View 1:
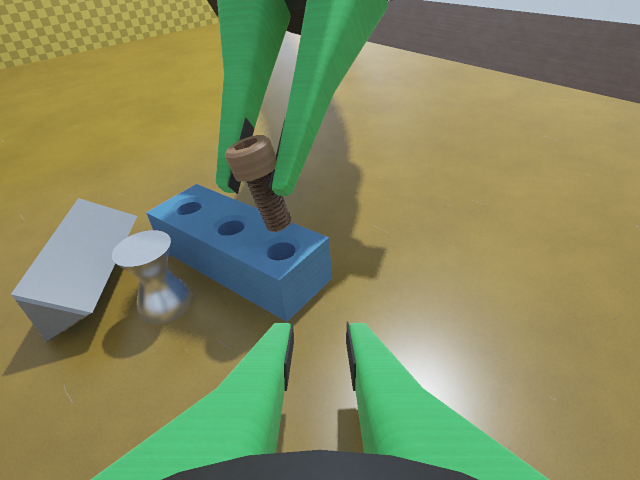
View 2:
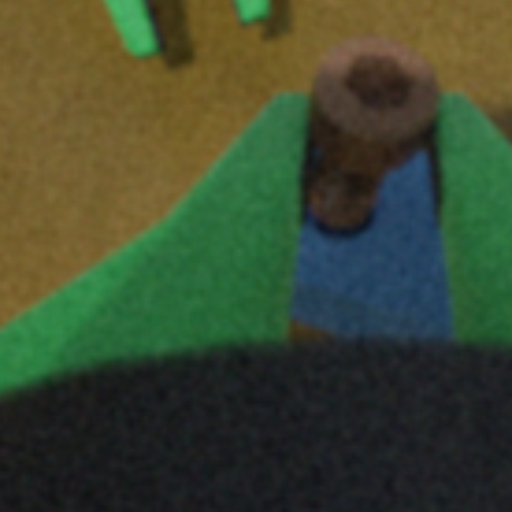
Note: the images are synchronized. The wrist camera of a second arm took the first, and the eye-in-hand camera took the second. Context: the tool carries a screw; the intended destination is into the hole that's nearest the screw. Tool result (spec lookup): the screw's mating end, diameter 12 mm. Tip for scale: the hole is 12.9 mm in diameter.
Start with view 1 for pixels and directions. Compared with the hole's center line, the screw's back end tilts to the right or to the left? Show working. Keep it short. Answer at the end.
Tip at (279, 224)
30 mm back along its center line: (253, 162)
If it were straight, that would be at (268, 162)
The difference has a component of 15.2 px to the left
At about 2.56 px/mm, that's 15.2 / 2.56 = 5.9 mm
Its back end leans asin(5.9 / 30) = 11° that way, so its tip points to the right
So: left

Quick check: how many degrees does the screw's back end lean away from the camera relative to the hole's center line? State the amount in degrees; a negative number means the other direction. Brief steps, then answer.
Tip at (279, 224)
30 mm back along its center line: (253, 162)
If it were straight, that would be at (268, 162)
The difference has a component of 4.2 px further from the camera
At about 1.16 px/mm, that's 4.2 / 1.16 = 3.6 mm
Its back end leans asin(3.6 / 30) = 7° that way, so its tip points nearer to the camera
So: 7

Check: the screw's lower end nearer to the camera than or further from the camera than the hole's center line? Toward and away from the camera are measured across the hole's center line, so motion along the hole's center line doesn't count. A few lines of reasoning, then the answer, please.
View 1: tip at (279, 224), hole at (280, 247)
View 2: tip at (340, 199), hole at (341, 205)
Let g be the gap along the axis, d the offset away from view 1's camera, and s the offset to the right in view 1
s ≈ 1.3 mm
In view 1 it looks 9.9 mm out along the axis: 0.79 g + 0.62 d = 9.9
In view 2 it looks 1.1 mm out along the axis: 0.47 g - 0.84 d - 0.28 s = 1.1
Solving: g = 9.7 mm, d = 3.7 mm
So: further
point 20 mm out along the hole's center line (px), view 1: (273, 210)
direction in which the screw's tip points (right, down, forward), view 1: [0.29, 0.80, 0.52]
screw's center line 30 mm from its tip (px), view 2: (369, 110)
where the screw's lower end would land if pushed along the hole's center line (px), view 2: (344, 223)
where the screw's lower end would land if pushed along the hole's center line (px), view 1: (282, 242)
